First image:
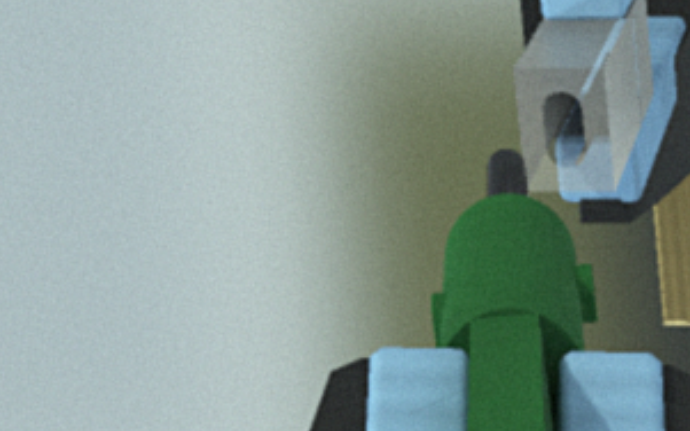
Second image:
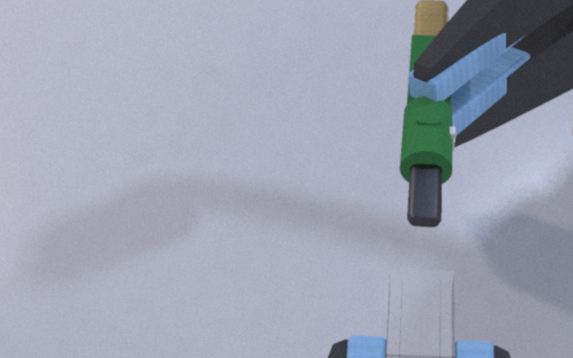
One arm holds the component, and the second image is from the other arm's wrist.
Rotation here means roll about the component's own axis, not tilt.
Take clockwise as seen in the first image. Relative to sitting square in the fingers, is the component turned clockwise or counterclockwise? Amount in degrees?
Counterclockwise, 8°
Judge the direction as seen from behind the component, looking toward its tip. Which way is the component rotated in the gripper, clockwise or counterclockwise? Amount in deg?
Counterclockwise, 8°
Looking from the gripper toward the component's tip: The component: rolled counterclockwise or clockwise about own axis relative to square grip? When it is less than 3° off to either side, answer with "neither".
Counterclockwise
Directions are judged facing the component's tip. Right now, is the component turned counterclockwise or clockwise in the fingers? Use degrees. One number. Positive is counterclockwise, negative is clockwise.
-8
